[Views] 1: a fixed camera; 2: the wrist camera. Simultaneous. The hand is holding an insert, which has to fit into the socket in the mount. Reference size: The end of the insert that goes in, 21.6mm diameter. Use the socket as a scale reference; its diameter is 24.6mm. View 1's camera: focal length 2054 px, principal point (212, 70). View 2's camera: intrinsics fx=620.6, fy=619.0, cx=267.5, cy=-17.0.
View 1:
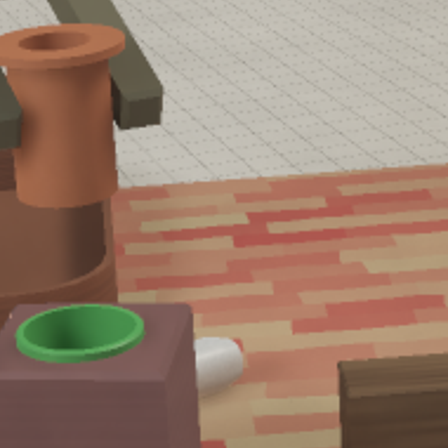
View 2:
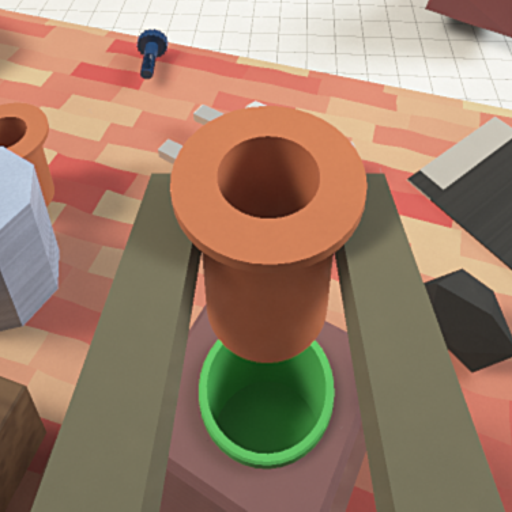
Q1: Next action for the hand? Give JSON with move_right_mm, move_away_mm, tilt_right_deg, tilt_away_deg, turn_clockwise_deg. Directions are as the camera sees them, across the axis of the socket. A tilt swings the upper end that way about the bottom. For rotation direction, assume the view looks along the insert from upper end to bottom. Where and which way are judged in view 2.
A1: {"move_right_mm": -0.2, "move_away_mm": 0.1, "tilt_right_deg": 0, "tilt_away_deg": 0, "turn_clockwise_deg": 0}
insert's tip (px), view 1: (68, 191)
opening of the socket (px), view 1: (79, 327)
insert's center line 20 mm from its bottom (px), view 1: (60, 100)
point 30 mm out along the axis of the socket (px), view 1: (69, 196)
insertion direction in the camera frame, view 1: [0.06, 0.96, 0.26]
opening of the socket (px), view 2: (266, 383)
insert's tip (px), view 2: (267, 298)
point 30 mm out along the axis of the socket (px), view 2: (266, 302)
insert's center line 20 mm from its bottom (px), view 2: (267, 228)
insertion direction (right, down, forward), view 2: [0.00, 0.84, 0.54]
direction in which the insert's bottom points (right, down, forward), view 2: [-0.01, 0.84, 0.54]
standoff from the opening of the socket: 31.2 mm
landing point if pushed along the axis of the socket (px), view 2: (267, 384)
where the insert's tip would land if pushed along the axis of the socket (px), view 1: (78, 327)
